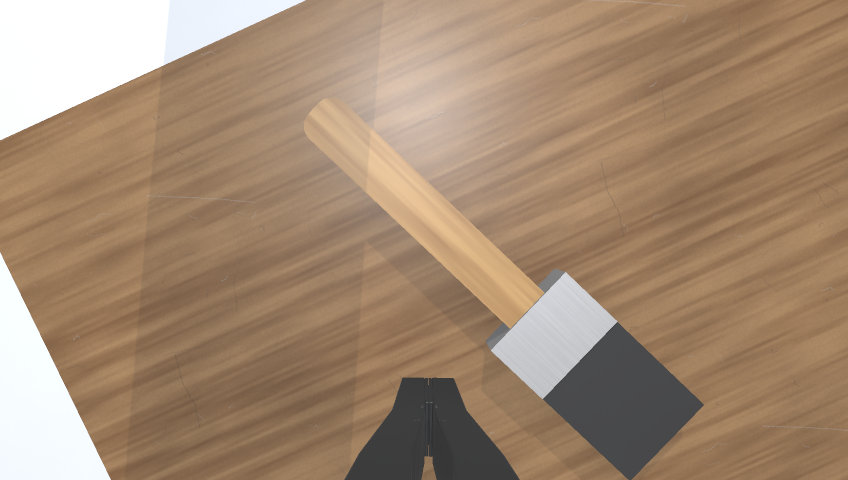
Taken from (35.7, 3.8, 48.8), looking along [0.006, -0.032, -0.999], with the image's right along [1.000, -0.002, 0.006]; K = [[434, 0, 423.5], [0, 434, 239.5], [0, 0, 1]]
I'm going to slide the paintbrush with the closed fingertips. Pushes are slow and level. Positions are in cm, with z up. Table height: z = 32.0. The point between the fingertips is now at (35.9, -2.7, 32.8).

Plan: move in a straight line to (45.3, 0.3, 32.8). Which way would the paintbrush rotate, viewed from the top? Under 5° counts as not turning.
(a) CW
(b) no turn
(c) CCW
c

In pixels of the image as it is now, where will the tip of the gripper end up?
(681, 320)
